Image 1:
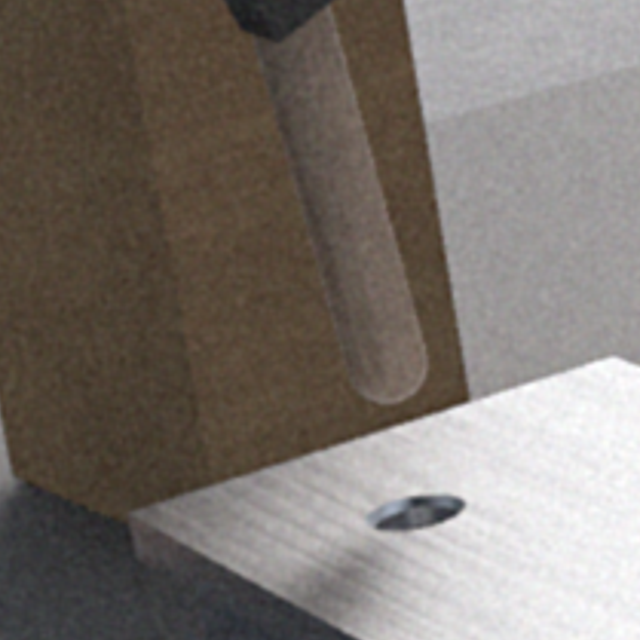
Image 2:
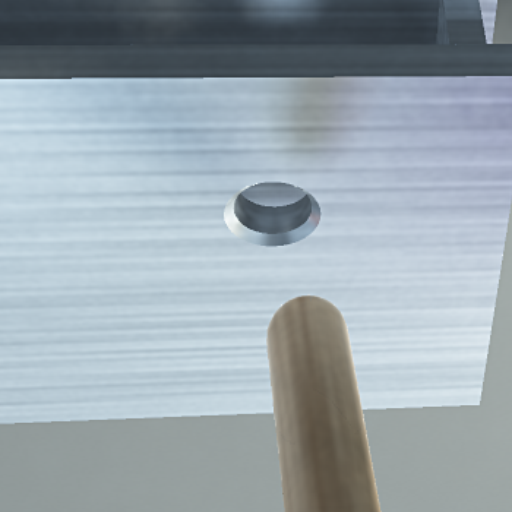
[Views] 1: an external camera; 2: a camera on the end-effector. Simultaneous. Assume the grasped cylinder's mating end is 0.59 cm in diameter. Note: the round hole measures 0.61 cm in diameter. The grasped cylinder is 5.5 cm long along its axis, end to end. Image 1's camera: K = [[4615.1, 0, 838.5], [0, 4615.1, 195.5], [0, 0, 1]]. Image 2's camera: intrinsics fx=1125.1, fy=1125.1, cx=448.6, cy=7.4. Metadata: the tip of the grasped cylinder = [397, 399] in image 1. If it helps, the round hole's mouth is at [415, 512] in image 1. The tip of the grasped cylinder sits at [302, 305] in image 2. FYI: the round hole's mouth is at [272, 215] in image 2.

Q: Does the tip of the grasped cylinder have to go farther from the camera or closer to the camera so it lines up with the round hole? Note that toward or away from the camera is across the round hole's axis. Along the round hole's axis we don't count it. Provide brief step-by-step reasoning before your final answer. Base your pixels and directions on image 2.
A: Image 2: tip at [302, 305], round hole at [272, 215]
Image 1: tip at [397, 399], round hole at [415, 512]
Let g be the gap along the axis, d the offset away from image 2's camera, and s the offset to the right in image 2
s ≈ 2.5 mm
In image 2 it looks 6.6 mm out along the axis: 0.75 g + 0.66 d - 0.01 s = 6.6
In image 1 it looks 0.1 mm across the axis (right is positive): 0.92 d - 0.38 s = 0.1
Solving: g = 7.8 mm, d = 1.1 mm
Answer: Closer
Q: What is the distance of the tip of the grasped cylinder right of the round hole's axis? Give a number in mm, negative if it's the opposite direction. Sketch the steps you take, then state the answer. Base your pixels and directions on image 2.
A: Tip at [302, 305], round hole at [272, 215]
Gap along the axis ≈ 7.8 mm
Pushed straight in, it lands at [304, 224]
Its miss has a component of 31.7 px right
Scale that way ≈ 12.76 px/mm
Offset = 31.7 / 12.76 = 2.5 mm
Answer: 2.5
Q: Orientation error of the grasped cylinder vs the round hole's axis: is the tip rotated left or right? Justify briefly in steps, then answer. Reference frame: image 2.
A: Tip at [302, 305]
10 mm back along its center line: [319, 422]
If it were straight, that would be at [301, 428]
The difference has a component of 18.4 px right
At about 15.0 px/mm, that's 18.4 / 15.0 = 1.2 mm
Its rear end leans asin(1.2 / 10) = 7° that way, so its tip points left
Answer: Left
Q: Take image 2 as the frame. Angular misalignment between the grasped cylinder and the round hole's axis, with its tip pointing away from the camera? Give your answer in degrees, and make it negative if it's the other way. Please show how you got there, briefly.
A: Tip at [302, 305]
10 mm back along its center line: [319, 422]
If it were straight, that would be at [301, 428]
The difference has a component of 5.0 px closer to the camera
At about 8.32 px/mm, that's 5.0 / 8.32 = 0.6 mm
Its rear end leans asin(0.6 / 10) = 3° that way, so its tip points farther from the camera
Answer: 3
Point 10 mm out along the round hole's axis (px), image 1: [393, 383]
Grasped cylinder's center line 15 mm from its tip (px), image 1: [342, 204]
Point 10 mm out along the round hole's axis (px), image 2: [268, 321]
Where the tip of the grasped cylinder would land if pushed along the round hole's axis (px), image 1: [414, 500]
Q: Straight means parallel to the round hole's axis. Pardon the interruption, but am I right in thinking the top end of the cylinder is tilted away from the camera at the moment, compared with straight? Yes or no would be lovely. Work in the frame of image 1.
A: Yes
